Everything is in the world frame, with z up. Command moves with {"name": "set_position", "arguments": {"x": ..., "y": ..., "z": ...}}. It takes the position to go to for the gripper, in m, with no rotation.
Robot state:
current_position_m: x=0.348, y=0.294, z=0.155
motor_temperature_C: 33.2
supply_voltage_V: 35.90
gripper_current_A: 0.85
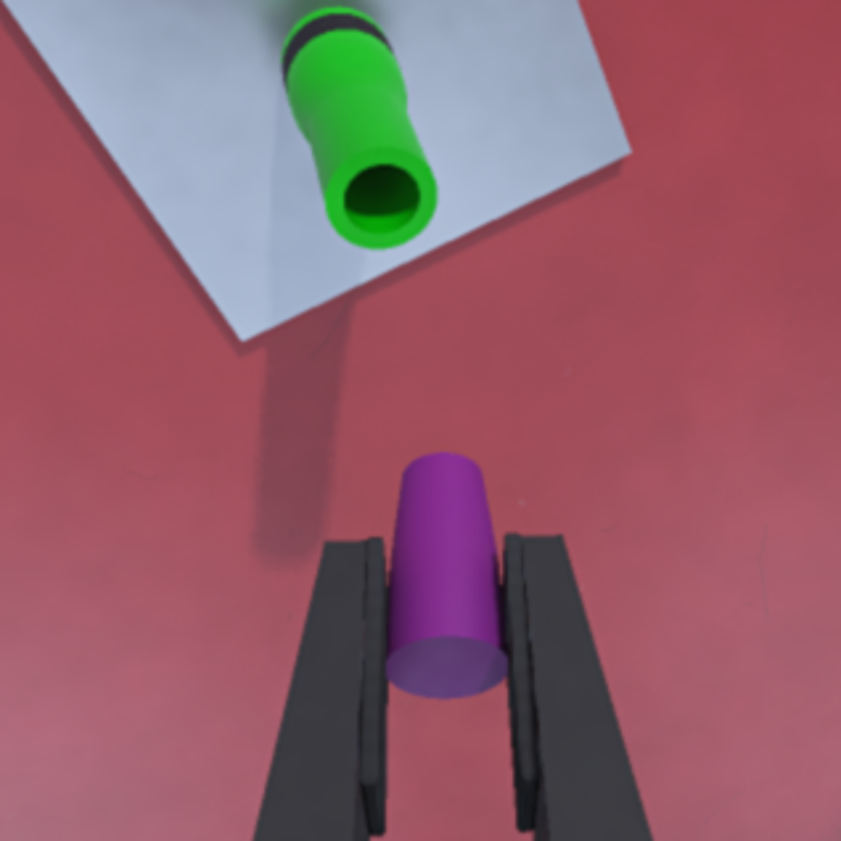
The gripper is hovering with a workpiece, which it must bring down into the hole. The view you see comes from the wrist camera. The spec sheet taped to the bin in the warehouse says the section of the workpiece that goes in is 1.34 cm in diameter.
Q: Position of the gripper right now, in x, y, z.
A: x=0.348, y=0.294, z=0.155
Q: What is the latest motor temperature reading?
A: 33.2 C
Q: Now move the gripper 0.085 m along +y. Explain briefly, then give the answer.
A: Now at x=0.348, y=0.294, z=0.155
Move by x=0.000, y=0.085, z=0.000
x: 0.348 + 0.000 = 0.348
y: 0.294 + 0.085 = 0.379
z: 0.155 + 0.000 = 0.155
=> {"name": "set_position", "arguments": {"x": 0.348, "y": 0.379, "z": 0.155}}
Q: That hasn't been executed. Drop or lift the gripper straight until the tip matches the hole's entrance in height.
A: {"name": "set_position", "arguments": {"x": 0.348, "y": 0.294, "z": 0.086}}
